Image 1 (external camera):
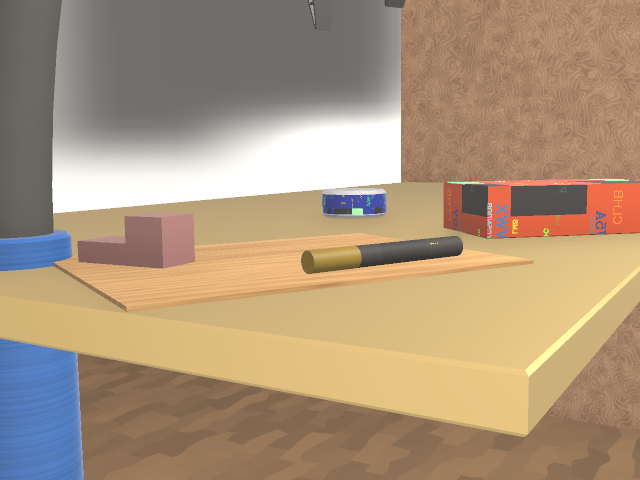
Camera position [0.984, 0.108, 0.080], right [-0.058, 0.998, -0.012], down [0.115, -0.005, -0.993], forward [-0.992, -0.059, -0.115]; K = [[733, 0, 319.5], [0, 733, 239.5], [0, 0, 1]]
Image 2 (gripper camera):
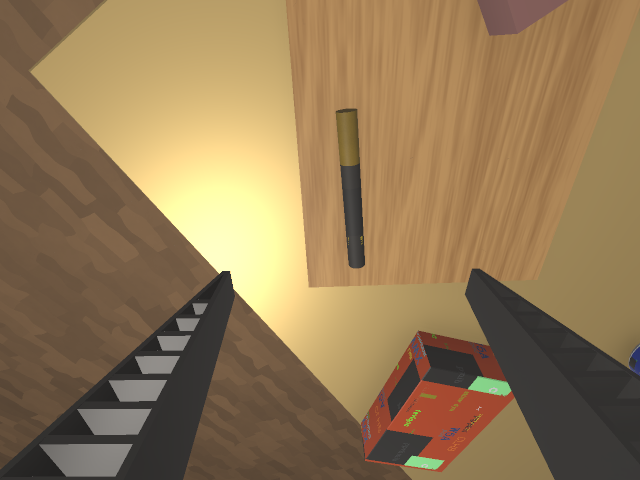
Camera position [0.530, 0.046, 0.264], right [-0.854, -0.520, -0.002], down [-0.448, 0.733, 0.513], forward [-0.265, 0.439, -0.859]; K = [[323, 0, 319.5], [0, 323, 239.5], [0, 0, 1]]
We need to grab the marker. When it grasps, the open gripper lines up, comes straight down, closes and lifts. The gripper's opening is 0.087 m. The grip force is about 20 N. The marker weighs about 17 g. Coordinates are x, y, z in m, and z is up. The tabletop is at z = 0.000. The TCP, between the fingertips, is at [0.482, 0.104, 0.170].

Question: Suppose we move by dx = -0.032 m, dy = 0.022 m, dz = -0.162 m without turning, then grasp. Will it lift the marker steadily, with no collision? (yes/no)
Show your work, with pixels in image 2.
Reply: Open fingertips: [300, 197] and [402, 196]
Their height above the table: 0.008 m
Way in: clear.
The fingers overlap it by 0.008 m from their tips.
Width at the pads: 0.016 m
Once gripped, the pads press on it head-on.
Weight: about 17 g
Center of mass: [352, 196], 0.001 m horizontally from the middle of where it's gripped
The pads can hold that.
Answer: yes
